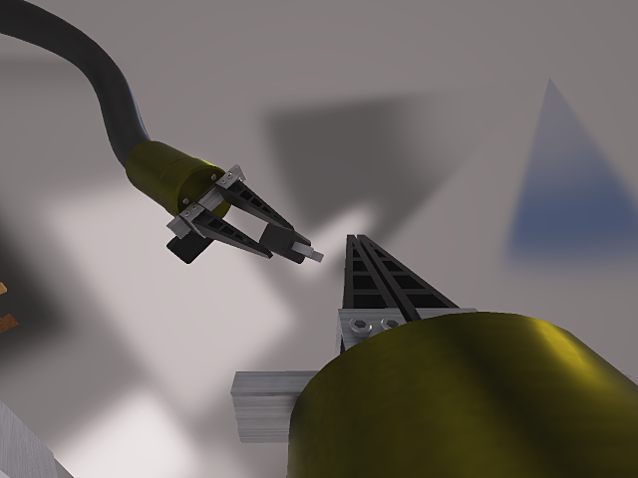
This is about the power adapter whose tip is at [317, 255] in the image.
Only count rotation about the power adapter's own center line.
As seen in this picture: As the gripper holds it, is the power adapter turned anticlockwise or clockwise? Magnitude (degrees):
anticlockwise, 20°
